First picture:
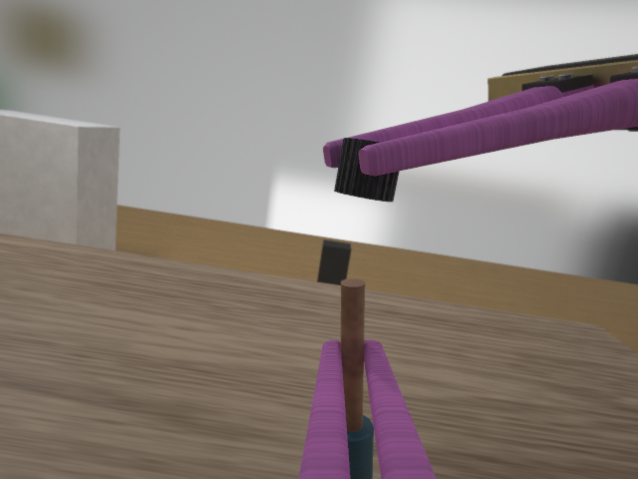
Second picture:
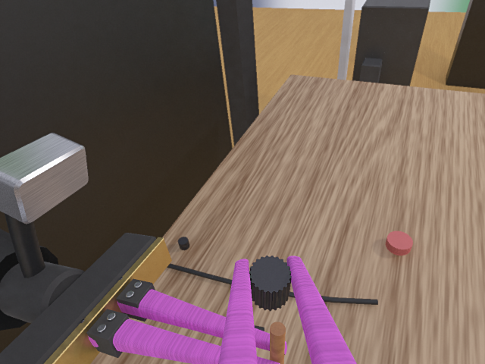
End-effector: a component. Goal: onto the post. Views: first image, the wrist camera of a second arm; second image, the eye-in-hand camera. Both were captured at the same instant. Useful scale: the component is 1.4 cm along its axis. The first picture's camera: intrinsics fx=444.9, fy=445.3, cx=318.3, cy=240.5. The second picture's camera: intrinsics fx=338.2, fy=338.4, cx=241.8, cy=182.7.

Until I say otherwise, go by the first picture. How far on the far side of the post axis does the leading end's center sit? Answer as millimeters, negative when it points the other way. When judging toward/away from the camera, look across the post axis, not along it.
-3
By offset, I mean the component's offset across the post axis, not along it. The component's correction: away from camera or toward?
Away from the camera.
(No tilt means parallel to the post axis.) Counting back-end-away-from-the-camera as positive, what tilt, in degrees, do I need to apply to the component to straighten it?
-5 degrees
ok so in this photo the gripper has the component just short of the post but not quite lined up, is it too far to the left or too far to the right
too far to the right
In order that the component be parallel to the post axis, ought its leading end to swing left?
no
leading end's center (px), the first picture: [363, 196]
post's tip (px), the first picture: [352, 282]
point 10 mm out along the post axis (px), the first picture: [353, 250]
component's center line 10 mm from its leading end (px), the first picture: [370, 159]
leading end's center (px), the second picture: [269, 292]
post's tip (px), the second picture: [277, 328]
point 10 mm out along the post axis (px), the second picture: [278, 314]
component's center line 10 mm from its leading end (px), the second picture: [270, 279]
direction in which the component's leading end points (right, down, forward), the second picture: [0.03, 0.72, 0.69]
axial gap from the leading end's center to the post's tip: 26 mm
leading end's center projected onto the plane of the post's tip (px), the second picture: [269, 330]
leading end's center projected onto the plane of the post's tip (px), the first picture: [362, 286]
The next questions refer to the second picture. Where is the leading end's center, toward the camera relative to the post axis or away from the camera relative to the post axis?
toward
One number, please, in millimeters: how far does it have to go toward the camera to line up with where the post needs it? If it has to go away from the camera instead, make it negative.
-1 mm
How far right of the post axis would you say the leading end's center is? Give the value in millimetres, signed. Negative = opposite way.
-4
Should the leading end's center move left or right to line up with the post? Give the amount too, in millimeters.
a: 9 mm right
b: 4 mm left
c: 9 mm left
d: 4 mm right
d
